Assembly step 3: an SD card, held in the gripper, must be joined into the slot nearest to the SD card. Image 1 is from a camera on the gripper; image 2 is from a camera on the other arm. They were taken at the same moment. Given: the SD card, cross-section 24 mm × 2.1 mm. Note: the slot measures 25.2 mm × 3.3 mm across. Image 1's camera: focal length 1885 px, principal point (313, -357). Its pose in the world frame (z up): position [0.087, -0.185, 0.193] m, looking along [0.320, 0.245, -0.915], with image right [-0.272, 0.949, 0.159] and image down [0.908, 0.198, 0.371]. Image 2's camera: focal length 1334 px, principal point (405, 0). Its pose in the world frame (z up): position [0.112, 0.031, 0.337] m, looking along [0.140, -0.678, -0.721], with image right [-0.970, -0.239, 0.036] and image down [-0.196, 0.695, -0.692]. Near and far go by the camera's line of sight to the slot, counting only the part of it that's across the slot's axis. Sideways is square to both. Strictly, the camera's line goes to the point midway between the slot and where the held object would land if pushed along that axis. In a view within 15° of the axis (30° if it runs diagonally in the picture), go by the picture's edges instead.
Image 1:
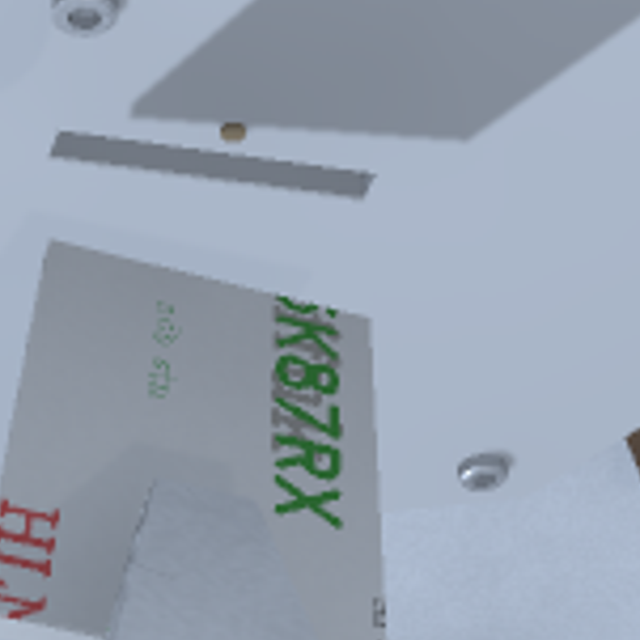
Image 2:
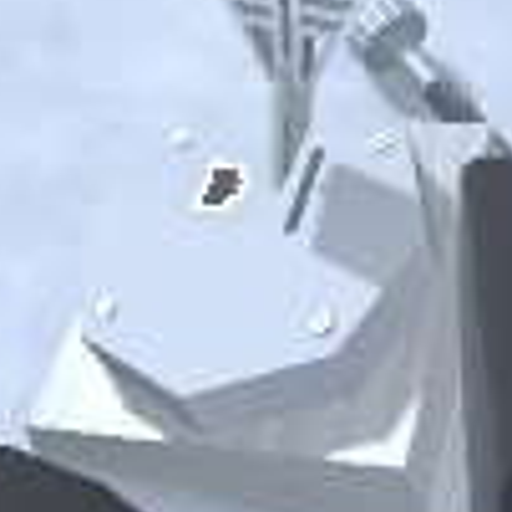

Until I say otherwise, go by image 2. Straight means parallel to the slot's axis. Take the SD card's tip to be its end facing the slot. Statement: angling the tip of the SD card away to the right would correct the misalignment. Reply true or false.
true

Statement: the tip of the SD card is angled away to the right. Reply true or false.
false
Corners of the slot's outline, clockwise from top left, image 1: (60, 132), (377, 175), (363, 200), (50, 158)
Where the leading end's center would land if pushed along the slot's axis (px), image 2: (305, 185)
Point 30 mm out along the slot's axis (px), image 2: (264, 104)
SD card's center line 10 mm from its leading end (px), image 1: (200, 387)
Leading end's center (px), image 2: (292, 156)

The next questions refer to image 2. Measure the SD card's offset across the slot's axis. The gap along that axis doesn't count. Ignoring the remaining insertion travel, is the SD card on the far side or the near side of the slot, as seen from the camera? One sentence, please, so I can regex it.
It is on the far side.

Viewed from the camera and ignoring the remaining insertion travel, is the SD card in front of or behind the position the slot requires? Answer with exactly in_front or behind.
behind
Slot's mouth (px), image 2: (304, 188)
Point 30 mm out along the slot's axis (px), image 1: (231, 557)
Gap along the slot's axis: 10.6 mm
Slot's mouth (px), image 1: (216, 167)
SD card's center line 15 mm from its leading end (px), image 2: (292, 108)
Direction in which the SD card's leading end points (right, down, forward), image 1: [-0.01, -0.35, 0.94]
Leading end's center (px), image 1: (207, 288)
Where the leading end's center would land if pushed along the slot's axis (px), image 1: (203, 165)
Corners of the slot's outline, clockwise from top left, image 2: (313, 147), (325, 148), (295, 231), (282, 231)
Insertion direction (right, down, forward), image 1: [-0.07, -0.62, 0.78]
